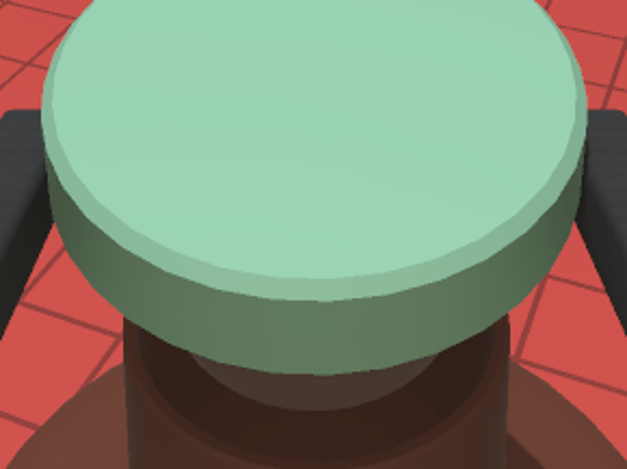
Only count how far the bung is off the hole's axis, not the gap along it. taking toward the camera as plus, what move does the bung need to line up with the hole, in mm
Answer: -1.0 mm
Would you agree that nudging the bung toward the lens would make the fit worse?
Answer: Yes
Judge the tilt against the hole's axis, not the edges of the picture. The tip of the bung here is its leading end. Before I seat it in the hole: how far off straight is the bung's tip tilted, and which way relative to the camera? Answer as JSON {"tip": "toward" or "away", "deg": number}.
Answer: {"tip": "away", "deg": 7.3}
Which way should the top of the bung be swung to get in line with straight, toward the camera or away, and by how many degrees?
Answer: Away from the camera, 7.3°
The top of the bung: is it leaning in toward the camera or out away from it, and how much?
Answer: In toward the camera, 7.3 degrees
